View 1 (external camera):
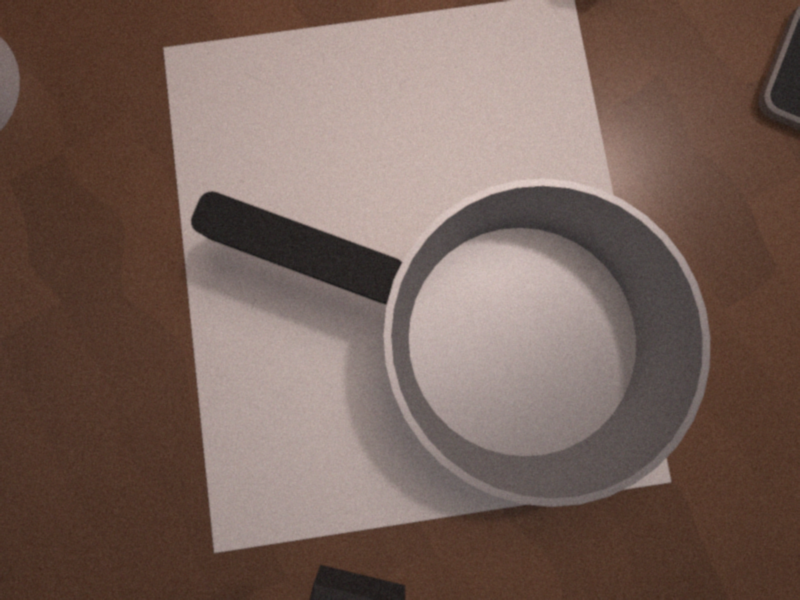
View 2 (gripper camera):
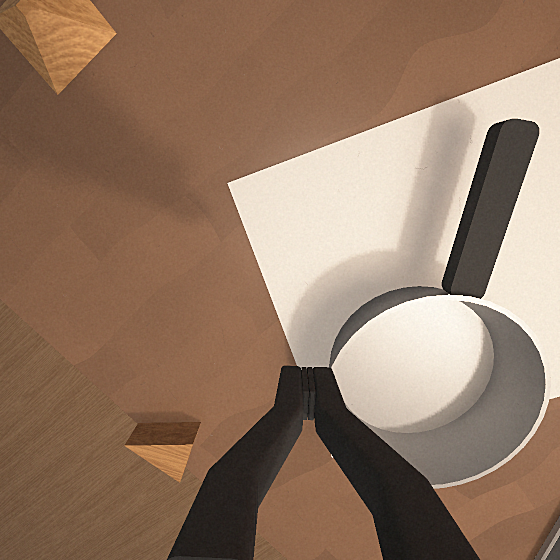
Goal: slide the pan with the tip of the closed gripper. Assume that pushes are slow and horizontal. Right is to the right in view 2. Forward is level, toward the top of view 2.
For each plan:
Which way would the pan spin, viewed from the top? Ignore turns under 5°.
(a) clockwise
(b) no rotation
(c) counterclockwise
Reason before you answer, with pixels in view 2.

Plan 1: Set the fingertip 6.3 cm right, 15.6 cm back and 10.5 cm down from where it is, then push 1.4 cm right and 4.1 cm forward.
Center of mass: (421, 367)
Path: (373, 480) to (396, 438)
Looking along the push, its line passes 0.2 cm right of the center of mass.
That leaves almost no lever to turn it.
Answer: b
